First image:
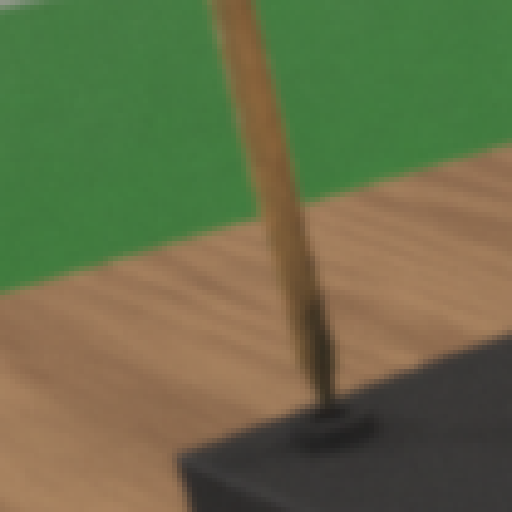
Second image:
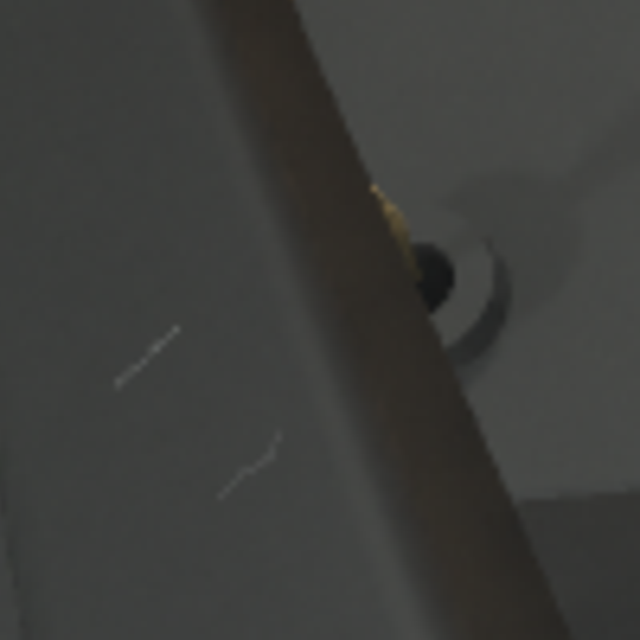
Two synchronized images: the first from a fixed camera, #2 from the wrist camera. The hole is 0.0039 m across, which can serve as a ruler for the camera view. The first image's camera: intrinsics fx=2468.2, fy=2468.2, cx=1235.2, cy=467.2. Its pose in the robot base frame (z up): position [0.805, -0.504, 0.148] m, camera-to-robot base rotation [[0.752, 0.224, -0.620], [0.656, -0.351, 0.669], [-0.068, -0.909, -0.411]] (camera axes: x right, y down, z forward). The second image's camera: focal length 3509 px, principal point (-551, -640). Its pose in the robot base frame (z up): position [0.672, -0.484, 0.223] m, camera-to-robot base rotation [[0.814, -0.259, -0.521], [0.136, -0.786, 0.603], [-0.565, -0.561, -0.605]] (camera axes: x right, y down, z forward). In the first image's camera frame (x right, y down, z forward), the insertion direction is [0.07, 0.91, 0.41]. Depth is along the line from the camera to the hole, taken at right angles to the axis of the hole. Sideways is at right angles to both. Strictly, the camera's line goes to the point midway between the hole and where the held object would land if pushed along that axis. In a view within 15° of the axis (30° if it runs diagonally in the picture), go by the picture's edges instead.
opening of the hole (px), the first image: (329, 413)
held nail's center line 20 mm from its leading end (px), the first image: (277, 194)
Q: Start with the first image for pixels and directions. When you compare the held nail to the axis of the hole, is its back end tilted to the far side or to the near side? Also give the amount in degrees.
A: near side, 1°
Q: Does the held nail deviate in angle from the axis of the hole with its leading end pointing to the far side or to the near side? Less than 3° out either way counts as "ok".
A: ok
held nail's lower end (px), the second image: (415, 278)
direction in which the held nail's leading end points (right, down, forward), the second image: [0.56, 0.56, 0.61]
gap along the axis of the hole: 0.2 mm
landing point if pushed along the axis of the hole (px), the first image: (330, 413)
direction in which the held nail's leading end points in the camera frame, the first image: [0.07, 0.91, 0.42]
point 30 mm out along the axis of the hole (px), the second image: (140, 1)
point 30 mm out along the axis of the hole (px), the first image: (250, 80)
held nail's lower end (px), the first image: (329, 412)
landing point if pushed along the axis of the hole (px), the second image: (416, 279)
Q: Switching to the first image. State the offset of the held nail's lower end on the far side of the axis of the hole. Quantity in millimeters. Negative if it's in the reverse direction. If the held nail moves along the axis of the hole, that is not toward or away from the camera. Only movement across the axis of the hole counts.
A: 0.0
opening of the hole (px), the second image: (416, 279)
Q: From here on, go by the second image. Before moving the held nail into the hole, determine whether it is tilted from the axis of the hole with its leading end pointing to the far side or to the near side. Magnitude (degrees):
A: Hard to tell from this view: probably between 18° to the near side and 14° to the far side. A closer look or another angle would help.
